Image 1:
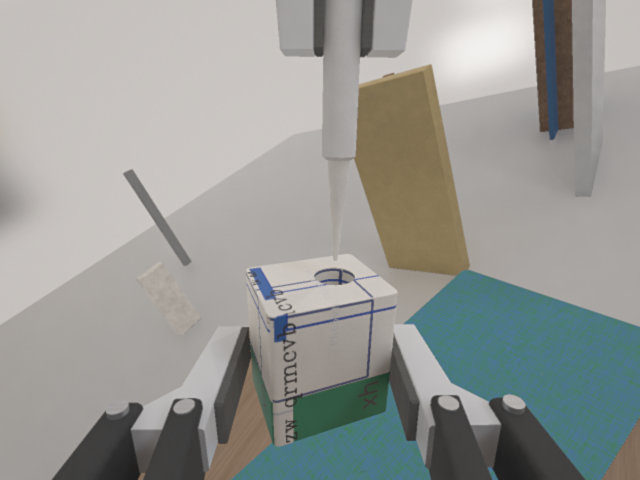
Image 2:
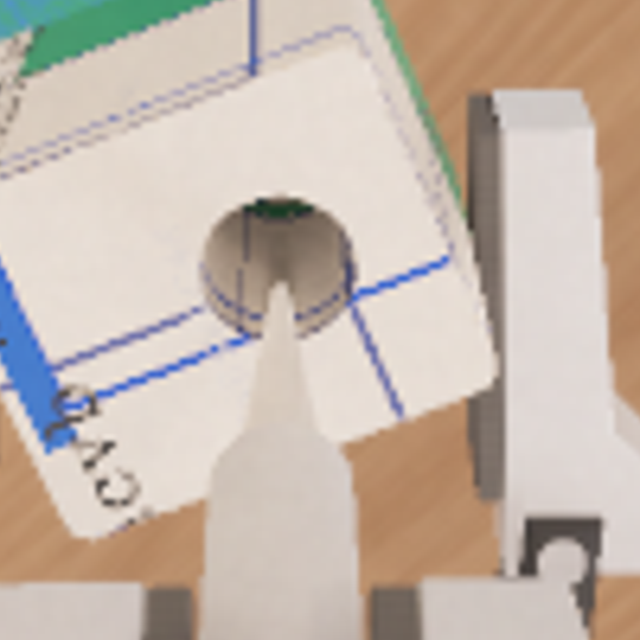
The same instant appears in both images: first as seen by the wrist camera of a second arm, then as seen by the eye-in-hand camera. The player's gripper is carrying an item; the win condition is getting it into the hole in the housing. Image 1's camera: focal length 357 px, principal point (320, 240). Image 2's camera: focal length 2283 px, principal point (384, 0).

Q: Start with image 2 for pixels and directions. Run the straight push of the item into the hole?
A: Yes. It's lined up and straight, so slide it straight in.
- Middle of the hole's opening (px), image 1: (334, 275)
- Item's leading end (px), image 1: (335, 260)
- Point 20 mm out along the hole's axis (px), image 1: (336, 212)
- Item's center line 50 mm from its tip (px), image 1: (340, 80)
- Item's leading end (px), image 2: (280, 291)
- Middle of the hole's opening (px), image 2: (278, 270)
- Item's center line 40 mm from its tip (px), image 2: (280, 560)
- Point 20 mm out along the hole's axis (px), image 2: (277, 382)
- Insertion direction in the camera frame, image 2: [-0.04, -0.28, 0.96]
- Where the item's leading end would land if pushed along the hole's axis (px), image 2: (280, 265)
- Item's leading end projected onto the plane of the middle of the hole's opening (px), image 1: (334, 275)
